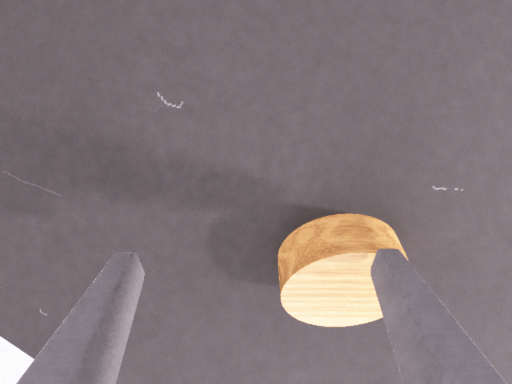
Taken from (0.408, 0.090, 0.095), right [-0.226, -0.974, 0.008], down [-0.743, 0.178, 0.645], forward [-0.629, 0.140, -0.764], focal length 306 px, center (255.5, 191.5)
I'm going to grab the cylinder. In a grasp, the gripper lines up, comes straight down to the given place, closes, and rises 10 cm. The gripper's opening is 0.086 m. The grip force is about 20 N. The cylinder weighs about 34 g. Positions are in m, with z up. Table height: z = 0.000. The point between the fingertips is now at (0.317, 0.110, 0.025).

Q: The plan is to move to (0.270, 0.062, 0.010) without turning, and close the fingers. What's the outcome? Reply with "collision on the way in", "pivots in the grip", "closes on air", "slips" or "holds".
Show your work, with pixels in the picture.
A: Open fingertips: (287, 282) and (465, 280)
Their height above the table: 0.010 m
Way in: a finger hits the cylinder at (287, 309).
Answer: collision on the way in
